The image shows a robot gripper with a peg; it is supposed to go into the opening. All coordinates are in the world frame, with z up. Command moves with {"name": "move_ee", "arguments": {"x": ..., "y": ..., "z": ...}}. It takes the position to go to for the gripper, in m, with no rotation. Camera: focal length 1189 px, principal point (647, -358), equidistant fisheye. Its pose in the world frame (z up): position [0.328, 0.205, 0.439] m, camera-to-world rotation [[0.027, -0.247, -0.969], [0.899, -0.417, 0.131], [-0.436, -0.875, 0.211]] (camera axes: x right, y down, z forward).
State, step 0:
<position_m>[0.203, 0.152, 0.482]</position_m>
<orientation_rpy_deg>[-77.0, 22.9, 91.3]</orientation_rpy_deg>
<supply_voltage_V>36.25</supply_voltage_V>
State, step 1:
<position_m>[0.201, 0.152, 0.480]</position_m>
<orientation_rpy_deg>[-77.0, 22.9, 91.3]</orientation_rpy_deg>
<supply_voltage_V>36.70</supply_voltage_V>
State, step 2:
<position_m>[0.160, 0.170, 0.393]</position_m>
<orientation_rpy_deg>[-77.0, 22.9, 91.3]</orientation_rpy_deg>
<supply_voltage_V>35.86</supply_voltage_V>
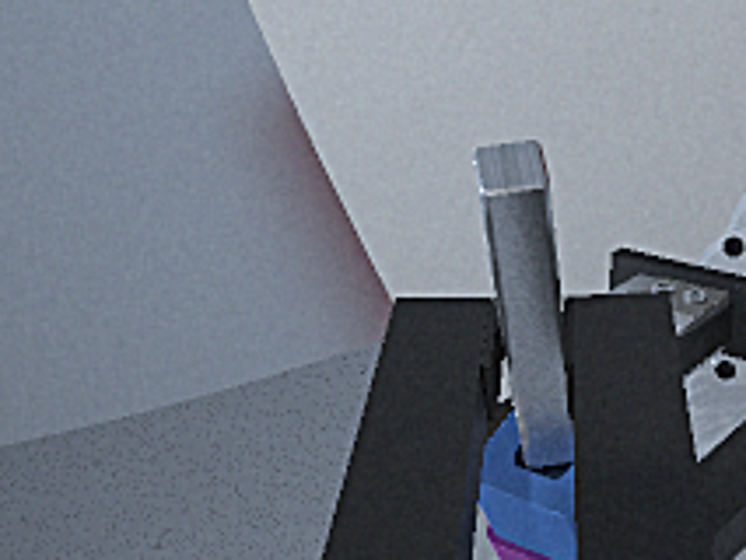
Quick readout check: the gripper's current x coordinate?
0.160
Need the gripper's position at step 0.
[0.203, 0.152, 0.482]
